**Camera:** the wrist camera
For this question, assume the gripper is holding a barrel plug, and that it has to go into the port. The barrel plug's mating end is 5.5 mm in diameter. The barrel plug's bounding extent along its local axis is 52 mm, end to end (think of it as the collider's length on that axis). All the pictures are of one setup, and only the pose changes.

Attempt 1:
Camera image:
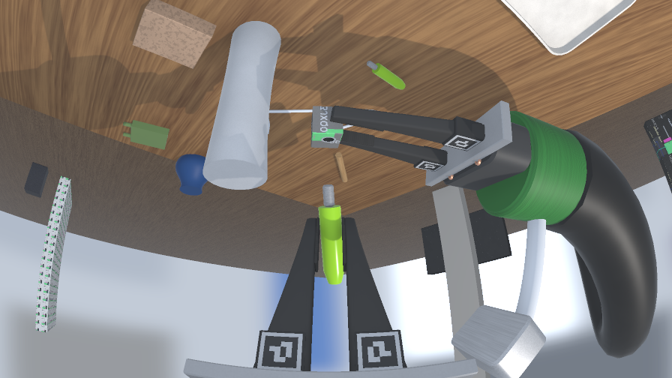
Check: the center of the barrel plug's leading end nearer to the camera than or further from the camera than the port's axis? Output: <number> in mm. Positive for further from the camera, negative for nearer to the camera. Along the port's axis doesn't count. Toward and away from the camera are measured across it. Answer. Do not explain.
-7.8

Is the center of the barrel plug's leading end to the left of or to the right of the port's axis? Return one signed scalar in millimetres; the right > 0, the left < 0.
-0.4

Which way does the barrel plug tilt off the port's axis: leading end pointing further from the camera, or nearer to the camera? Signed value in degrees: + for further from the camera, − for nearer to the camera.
-16

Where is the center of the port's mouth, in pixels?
[328, 139]

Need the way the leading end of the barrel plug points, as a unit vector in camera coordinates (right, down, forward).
[-0.07, -0.99, -0.07]

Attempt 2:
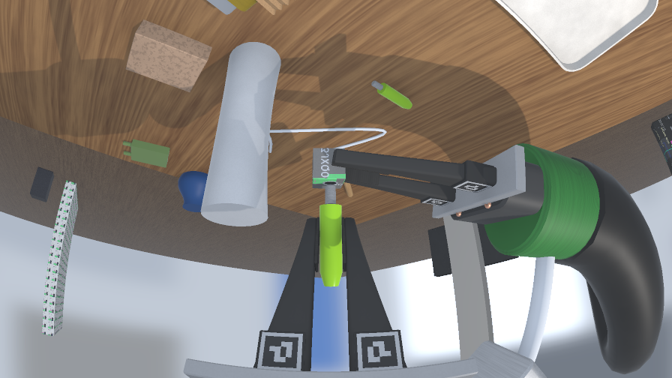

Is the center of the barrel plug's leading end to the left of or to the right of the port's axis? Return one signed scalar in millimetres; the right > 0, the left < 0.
0.0

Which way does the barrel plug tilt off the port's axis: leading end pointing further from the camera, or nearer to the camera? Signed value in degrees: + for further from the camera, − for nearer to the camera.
0

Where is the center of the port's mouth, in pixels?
[330, 183]

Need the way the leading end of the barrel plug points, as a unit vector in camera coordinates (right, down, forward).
[-0.01, -0.98, 0.21]

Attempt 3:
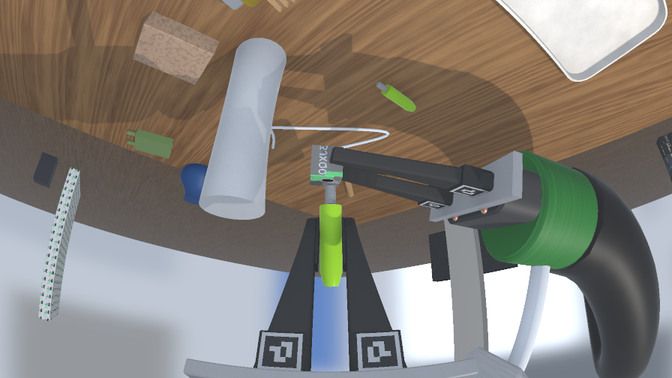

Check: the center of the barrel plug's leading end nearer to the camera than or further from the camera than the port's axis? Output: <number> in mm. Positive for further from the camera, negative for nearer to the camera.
-0.8

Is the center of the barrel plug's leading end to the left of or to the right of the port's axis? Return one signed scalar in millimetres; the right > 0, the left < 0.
1.6

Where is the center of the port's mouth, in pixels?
[327, 180]

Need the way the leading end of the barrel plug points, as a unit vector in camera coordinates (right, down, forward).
[-0.01, -0.98, 0.21]

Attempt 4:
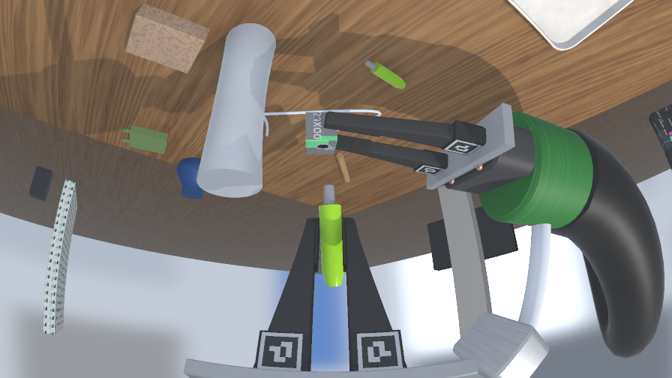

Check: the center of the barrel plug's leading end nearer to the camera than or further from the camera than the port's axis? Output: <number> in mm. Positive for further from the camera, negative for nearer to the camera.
0.8

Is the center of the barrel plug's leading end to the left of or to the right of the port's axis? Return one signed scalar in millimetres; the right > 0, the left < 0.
2.7

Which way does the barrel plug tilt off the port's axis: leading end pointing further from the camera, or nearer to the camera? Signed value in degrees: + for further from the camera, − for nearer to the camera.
-1

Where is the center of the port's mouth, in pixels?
[322, 146]

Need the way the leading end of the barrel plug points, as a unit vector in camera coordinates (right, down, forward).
[-0.05, -0.98, 0.17]
